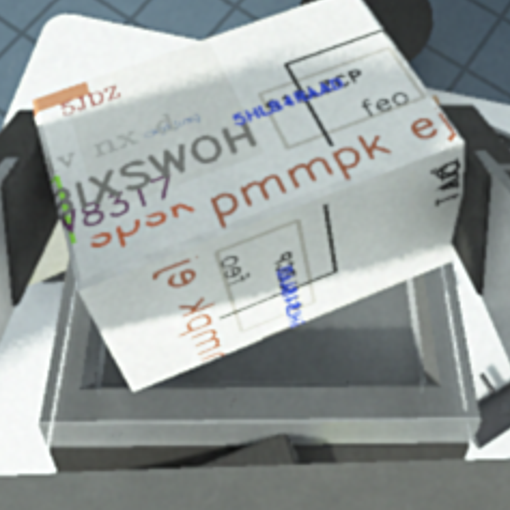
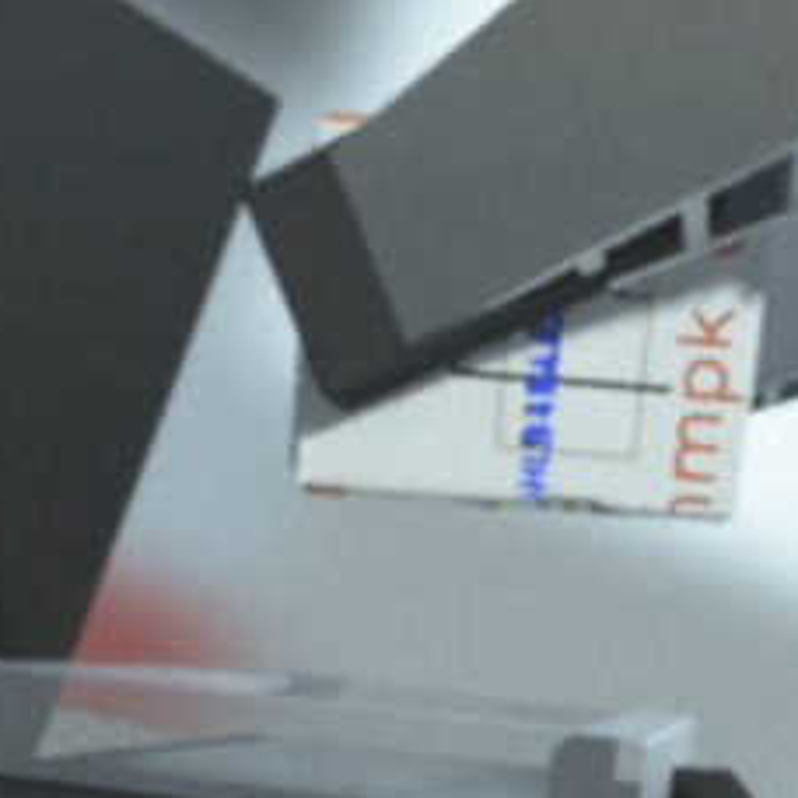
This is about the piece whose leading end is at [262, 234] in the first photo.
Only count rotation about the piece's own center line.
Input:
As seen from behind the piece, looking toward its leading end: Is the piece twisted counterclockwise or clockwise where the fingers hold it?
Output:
counterclockwise
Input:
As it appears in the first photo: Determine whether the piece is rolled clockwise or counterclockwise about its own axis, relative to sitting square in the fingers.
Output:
counterclockwise
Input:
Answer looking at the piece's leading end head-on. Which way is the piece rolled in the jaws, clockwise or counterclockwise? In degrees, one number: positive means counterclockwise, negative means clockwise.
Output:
-19
